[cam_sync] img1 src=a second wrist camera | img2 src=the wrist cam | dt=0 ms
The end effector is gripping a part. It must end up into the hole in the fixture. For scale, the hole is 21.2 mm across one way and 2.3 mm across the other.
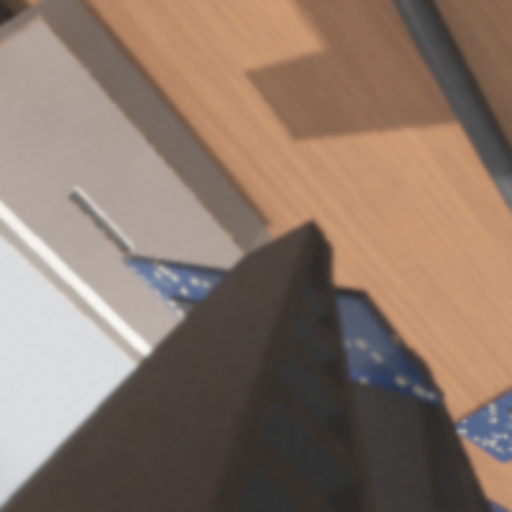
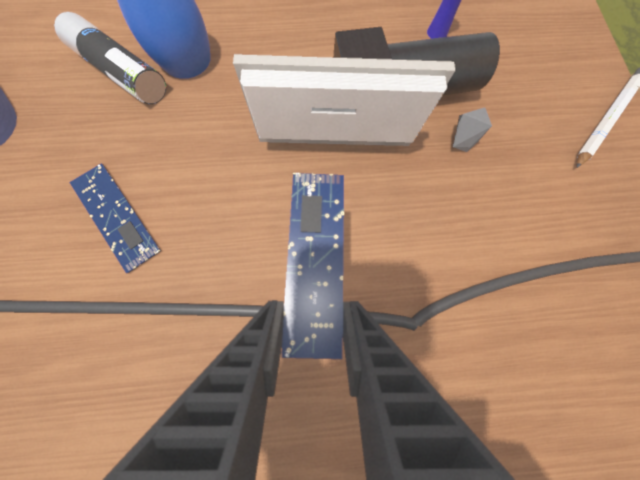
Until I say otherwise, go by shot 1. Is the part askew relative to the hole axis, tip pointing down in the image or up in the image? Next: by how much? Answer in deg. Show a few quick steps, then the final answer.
Tip at (157, 291)
50 mm back along its center line: (312, 328)
If it were straight, that would be at (309, 323)
The difference has a component of 4.7 px down in the image
At about 7.29 px/mm, that's 4.7 / 7.29 = 0.6 mm
Its rear end leans asin(0.6 / 50) = 1° that way, so its tip points up in the image
So: 1° up
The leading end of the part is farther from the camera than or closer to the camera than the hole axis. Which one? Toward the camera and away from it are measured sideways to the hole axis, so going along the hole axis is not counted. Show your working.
Shot 1: tip at (157, 291), hole at (101, 222)
Shot 2: tip at (318, 174), hole at (333, 110)
Let g be the gap along the axis, d the offset away from shot 1's camera, and s the offset downward in shot 1
s ≈ 13.6 mm
In shot 1 it looks 11.6 mm out along the axis: 0.34 g + 0.93 d - 0.11 s = 11.6
In shot 2 it looks 22.7 mm out along the axis: 0.75 g + 0.35 d - 0.56 s = 22.7
Solving: g = 40.8 mm, d = -0.8 mm
So: Closer
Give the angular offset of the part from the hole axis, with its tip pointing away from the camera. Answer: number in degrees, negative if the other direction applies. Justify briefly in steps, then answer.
Tip at (157, 291)
50 mm back along its center line: (312, 328)
If it were straight, that would be at (309, 323)
The difference has a component of 3.8 px farther from the camera
At about 5.47 px/mm, that's 3.8 / 5.47 = 0.7 mm
Its rear end leans asin(0.7 / 50) = 1° that way, so its tip points closer to the camera
So: -1
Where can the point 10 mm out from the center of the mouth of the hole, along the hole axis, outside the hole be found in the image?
(117, 222)
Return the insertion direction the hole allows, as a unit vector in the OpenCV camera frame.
[-0.67, 0.10, 0.74]
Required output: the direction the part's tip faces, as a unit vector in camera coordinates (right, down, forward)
[-0.68, 0.08, 0.73]
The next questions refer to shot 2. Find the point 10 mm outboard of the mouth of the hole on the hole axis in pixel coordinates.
(333, 128)
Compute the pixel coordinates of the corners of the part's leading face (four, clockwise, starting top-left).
(293, 172), (344, 174), (343, 176), (293, 174)
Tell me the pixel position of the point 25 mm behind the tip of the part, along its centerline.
(316, 234)
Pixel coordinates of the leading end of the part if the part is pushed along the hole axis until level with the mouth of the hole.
(319, 90)
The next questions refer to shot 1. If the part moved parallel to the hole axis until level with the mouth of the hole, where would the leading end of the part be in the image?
(86, 276)
